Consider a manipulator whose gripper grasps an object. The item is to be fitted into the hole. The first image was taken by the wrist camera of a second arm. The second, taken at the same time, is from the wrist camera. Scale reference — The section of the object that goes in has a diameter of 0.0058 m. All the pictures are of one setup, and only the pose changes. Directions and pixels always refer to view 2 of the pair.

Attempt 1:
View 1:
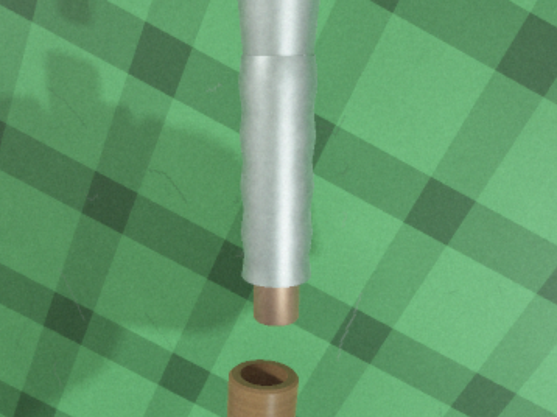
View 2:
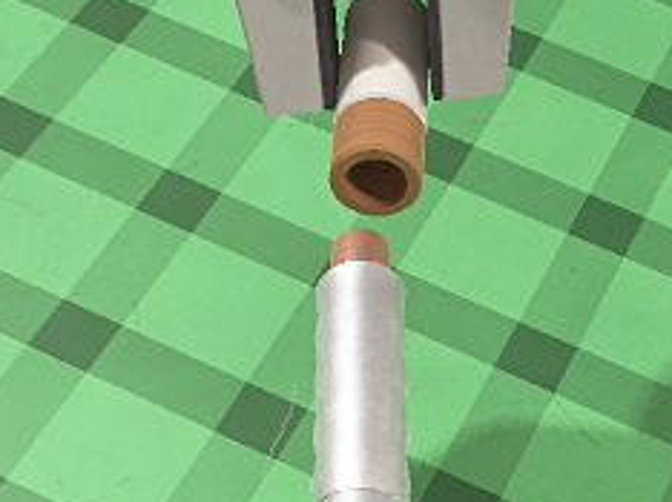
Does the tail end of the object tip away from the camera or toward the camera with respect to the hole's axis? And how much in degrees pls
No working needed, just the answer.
1 degree toward
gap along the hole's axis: 8.0 mm

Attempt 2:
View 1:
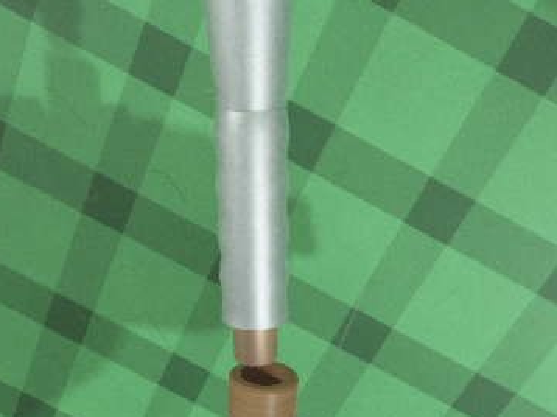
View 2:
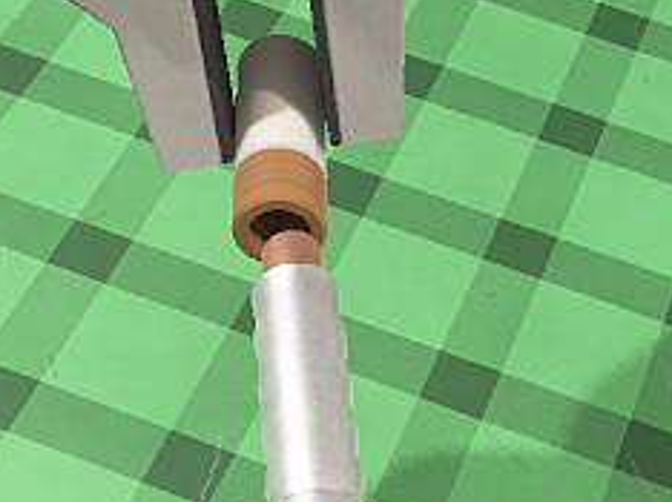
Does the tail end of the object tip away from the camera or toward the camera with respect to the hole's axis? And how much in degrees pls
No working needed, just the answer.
0 degrees
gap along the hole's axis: 2.6 mm

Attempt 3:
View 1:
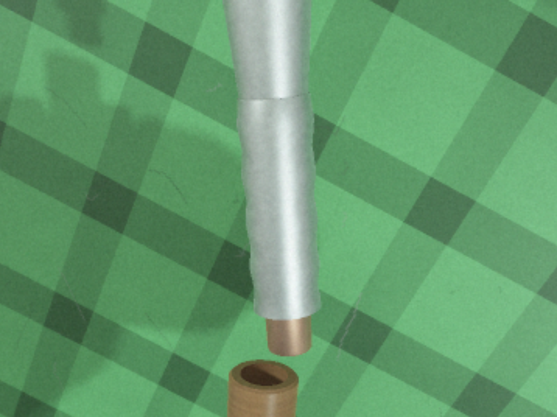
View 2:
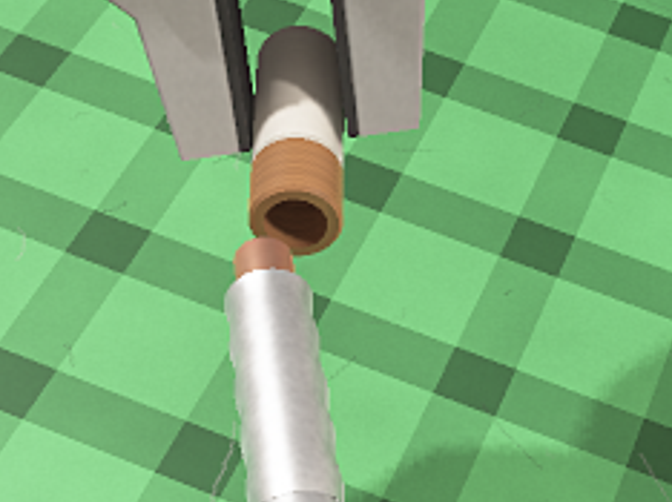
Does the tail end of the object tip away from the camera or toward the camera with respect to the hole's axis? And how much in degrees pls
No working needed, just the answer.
1 degree toward
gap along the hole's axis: 4.2 mm

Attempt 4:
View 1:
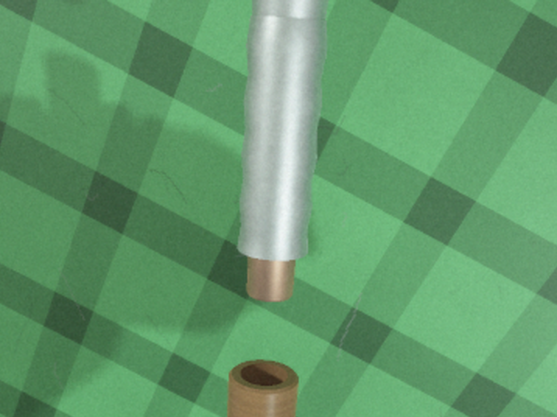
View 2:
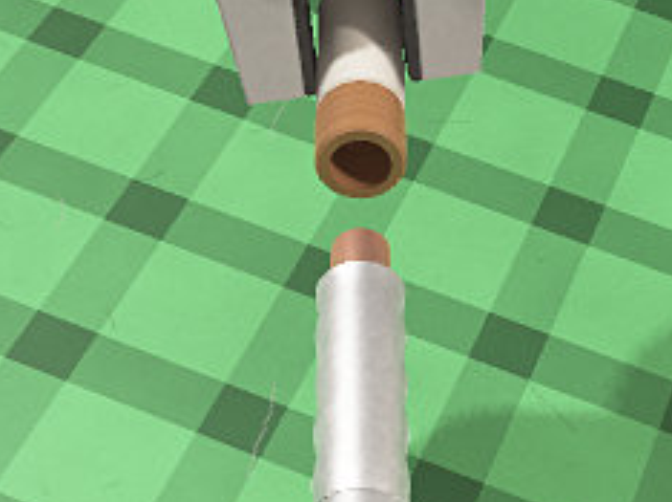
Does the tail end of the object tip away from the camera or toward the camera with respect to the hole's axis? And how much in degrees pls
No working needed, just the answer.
0 degrees
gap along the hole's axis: 11.3 mm

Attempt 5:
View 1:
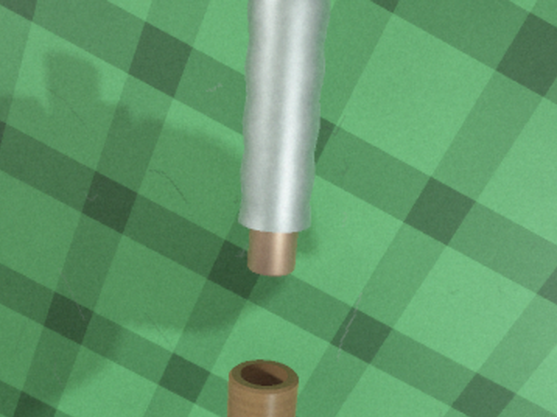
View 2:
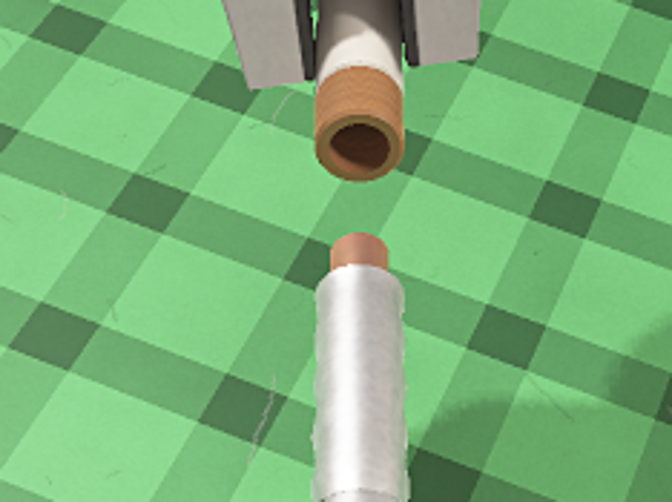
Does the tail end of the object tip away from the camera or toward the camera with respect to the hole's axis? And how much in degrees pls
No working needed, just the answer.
0 degrees
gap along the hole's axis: 14.7 mm
